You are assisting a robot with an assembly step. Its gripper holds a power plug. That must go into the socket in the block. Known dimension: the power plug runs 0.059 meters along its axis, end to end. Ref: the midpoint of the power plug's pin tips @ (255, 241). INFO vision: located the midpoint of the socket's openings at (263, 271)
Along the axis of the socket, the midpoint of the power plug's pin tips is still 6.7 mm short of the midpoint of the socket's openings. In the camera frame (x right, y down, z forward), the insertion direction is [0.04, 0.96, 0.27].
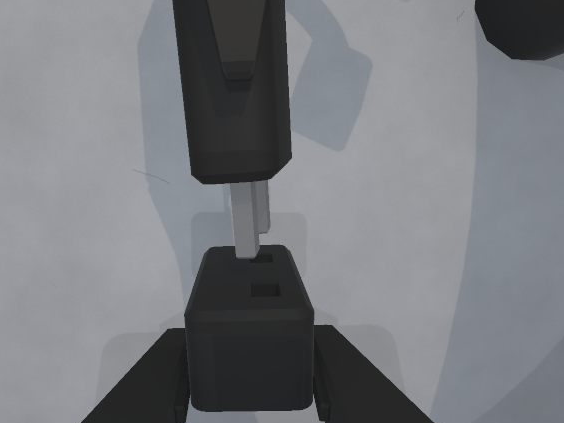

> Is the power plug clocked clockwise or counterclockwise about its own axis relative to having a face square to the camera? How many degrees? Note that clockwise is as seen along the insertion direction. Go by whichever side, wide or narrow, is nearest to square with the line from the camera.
Clockwise, 9.0 degrees
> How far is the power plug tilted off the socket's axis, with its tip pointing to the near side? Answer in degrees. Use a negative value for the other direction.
+1.0
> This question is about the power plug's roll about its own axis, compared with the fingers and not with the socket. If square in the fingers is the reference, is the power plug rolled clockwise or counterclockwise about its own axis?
Clockwise
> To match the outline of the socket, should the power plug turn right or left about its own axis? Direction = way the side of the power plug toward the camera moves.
Right
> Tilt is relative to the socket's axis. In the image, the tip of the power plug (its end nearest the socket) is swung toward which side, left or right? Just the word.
right
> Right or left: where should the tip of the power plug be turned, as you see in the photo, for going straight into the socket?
left
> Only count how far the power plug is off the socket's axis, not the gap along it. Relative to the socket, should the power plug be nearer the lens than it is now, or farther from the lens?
Nearer
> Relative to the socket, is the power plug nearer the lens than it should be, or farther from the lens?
Farther
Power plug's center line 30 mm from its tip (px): (246, 106)
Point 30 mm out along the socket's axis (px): (260, 138)
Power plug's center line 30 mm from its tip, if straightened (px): (252, 106)
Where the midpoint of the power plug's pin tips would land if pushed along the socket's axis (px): (256, 269)
